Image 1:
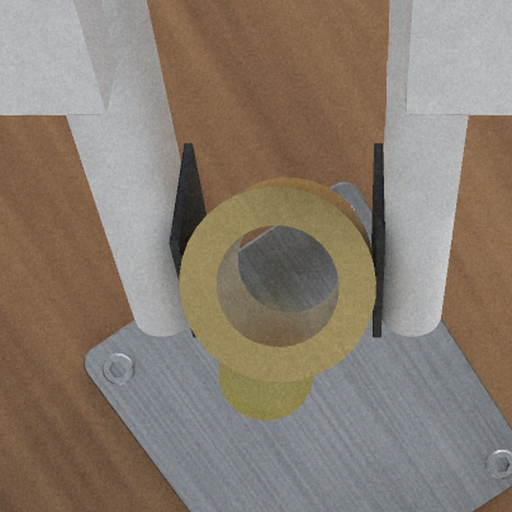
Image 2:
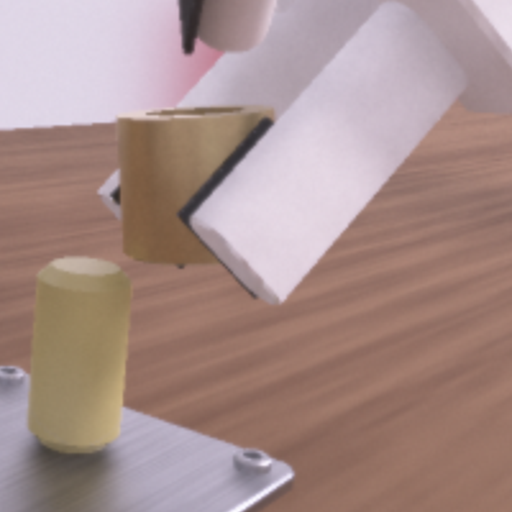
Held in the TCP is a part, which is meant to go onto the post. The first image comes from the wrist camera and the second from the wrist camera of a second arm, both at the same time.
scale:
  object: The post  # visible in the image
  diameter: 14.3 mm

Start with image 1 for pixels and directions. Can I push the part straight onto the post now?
No. Swing the part's rear end 5 degrees right and 6 degrees up in the image, pivoting on its leading end. Move the part 3.7 mm left and 17.0 mm down in the image. Then slide it straight on.
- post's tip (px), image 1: (265, 376)
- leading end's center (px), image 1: (289, 261)
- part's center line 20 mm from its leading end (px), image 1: (278, 285)
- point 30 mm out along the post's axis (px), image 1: (263, 418)
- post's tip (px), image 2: (85, 265)
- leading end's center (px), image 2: (201, 249)
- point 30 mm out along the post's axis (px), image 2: (101, 66)
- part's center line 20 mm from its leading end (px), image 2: (194, 118)
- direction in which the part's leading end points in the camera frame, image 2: [0.06, 1.00, 0.06]
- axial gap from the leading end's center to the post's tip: 3.3 mm
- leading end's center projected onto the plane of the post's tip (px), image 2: (199, 271)
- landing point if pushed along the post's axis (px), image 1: (289, 261)

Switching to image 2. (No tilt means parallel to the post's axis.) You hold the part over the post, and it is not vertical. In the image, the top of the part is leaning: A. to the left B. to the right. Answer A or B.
A

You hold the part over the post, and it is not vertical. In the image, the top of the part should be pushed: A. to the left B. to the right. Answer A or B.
B

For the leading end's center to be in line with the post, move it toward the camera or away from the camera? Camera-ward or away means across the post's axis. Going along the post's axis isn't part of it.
toward

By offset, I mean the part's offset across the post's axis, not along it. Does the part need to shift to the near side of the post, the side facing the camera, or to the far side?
near
